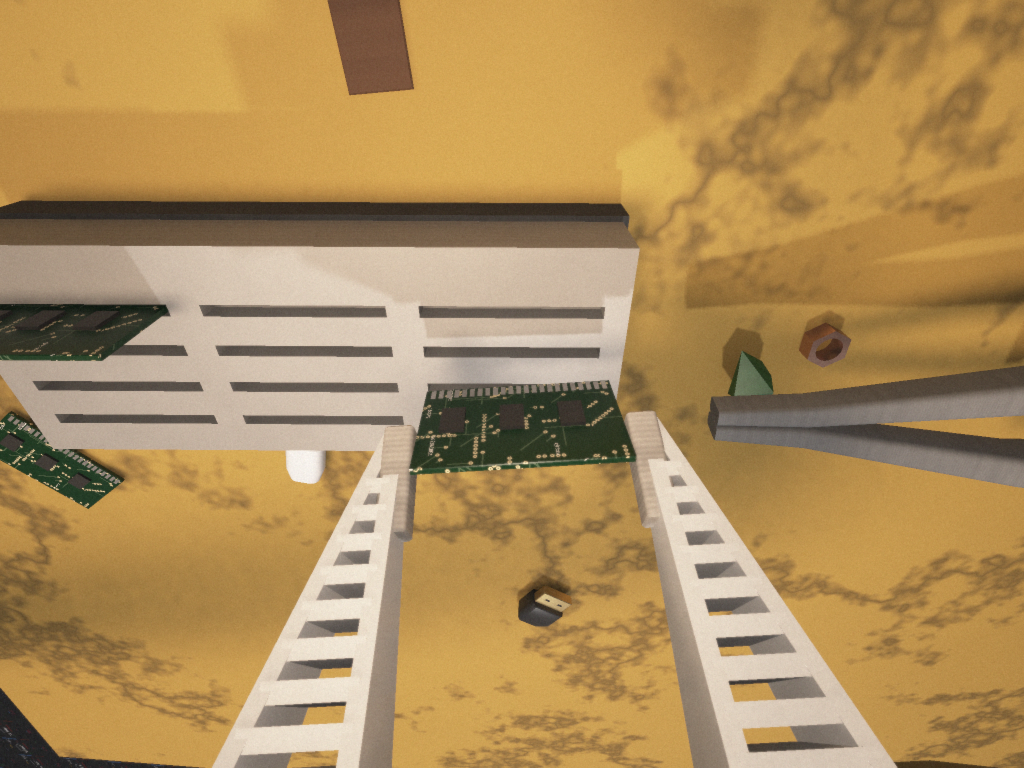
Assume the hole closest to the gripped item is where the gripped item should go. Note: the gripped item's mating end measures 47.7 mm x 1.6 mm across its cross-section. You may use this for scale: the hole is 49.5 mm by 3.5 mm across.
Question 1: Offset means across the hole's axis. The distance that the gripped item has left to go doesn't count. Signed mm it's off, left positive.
-2 mm
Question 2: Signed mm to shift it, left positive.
2 mm
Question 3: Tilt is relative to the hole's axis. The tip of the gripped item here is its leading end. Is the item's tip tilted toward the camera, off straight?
No.
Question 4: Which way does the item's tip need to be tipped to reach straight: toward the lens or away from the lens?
Toward the lens, by 2°.
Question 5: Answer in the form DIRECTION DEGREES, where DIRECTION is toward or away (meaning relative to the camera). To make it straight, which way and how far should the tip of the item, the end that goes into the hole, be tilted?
toward 2
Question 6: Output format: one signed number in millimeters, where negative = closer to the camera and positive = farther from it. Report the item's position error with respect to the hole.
3
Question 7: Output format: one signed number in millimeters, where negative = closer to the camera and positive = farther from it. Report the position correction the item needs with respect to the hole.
-3
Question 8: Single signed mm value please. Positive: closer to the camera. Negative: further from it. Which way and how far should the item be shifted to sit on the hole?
3
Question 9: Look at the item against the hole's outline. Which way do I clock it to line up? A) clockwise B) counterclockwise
A
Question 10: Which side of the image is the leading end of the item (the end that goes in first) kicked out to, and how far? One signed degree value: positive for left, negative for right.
2°
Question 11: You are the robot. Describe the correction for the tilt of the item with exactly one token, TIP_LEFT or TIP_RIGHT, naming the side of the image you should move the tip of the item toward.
TIP_RIGHT
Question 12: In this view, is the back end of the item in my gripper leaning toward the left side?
No
